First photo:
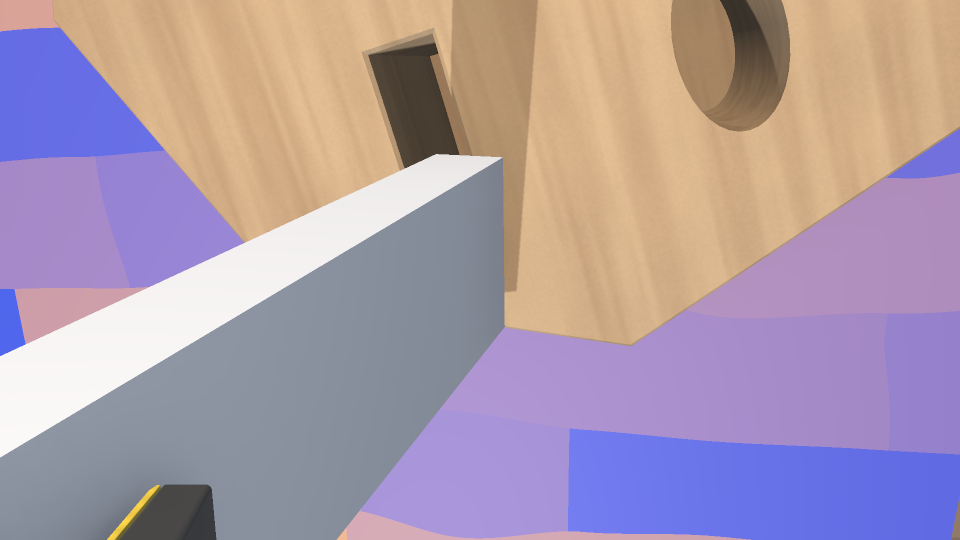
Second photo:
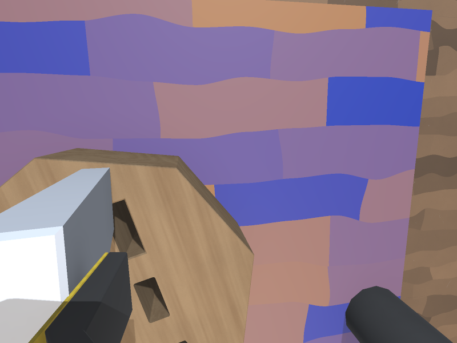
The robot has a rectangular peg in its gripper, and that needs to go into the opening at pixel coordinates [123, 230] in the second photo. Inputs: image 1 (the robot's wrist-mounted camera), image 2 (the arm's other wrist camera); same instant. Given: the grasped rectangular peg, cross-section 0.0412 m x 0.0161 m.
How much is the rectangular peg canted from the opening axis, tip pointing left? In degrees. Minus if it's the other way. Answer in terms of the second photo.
11
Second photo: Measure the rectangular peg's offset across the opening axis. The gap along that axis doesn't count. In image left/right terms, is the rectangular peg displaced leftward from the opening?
Yes
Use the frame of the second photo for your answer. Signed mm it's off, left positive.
12.5 mm
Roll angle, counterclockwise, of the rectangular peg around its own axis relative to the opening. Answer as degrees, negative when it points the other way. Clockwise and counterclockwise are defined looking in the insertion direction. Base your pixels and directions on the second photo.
-17
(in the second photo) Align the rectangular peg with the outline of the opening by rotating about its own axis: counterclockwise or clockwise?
counterclockwise
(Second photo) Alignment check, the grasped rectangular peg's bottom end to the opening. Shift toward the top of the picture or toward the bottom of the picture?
down
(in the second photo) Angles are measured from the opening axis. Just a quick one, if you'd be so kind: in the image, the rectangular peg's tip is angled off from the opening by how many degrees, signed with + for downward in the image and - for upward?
+4°
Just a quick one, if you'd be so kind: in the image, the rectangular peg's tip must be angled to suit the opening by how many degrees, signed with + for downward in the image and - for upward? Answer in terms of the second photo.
-4°
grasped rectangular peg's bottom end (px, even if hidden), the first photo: (473, 241)
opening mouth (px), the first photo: (425, 131)
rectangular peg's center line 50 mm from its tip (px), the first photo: (374, 322)
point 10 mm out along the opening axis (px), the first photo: (415, 135)
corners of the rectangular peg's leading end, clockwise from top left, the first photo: (443, 158), (499, 161), (501, 319), (449, 313)
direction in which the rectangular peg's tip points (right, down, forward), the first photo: [0.34, -0.32, 0.88]
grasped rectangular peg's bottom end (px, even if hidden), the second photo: (98, 199)
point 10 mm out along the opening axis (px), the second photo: (120, 236)
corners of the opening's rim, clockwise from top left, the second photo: (100, 207), (124, 199), (145, 252), (122, 260)
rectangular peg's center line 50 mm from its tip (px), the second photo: (87, 219)
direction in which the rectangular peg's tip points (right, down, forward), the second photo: [-0.34, -0.10, 0.94]
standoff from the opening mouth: 6.7 mm
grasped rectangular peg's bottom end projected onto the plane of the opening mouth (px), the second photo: (101, 196)
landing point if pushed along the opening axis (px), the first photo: (477, 234)
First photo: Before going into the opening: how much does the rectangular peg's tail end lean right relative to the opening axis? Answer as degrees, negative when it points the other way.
-11
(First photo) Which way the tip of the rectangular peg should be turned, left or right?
It should be turned to the left.
